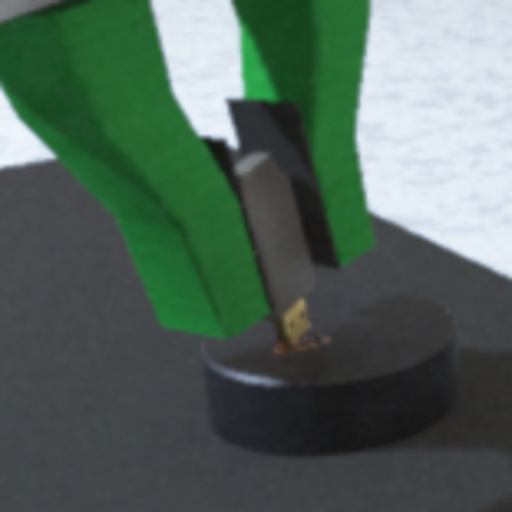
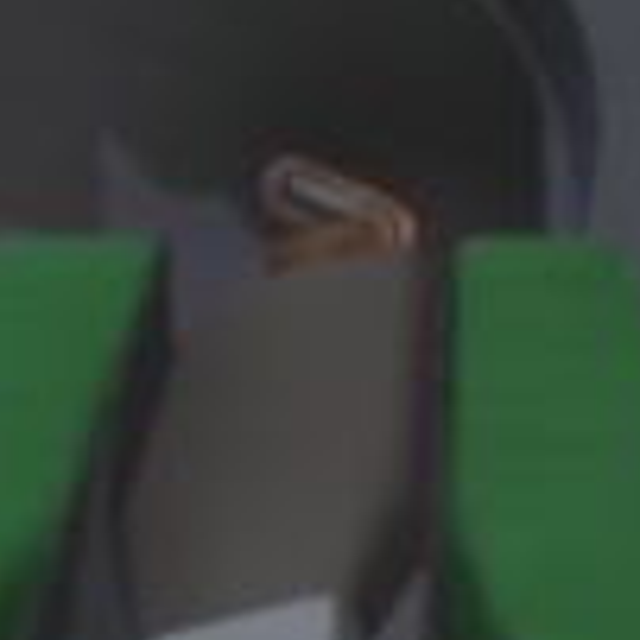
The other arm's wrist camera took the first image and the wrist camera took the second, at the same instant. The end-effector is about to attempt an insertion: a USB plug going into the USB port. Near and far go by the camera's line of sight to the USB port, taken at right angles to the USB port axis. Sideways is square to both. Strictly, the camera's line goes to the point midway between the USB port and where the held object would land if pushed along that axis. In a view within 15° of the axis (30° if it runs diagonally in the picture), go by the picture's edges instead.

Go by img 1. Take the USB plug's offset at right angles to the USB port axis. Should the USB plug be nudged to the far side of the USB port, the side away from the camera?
No
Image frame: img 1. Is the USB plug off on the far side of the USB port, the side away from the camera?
Yes
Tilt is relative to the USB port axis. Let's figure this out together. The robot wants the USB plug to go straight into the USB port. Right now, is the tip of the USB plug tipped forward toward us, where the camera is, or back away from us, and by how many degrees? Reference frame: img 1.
Back away from us, 4.3 degrees.
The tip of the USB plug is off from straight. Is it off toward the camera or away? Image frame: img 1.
away
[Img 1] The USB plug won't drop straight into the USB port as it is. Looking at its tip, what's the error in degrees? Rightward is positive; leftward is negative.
+9.3°
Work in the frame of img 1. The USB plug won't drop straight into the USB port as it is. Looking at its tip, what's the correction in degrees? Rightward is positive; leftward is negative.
-9.3°
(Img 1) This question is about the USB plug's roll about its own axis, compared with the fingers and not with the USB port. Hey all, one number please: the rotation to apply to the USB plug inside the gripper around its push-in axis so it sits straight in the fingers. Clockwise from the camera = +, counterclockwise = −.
16.9°
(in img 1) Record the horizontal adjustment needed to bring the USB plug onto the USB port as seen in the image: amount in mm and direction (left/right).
1.0 mm right
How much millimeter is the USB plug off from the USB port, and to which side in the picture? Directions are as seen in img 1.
1.0 mm to the left
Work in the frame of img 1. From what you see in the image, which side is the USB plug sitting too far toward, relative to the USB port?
The left
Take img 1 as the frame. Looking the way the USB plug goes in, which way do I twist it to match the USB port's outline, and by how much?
Clockwise, 38.0°
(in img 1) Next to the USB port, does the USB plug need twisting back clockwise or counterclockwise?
clockwise
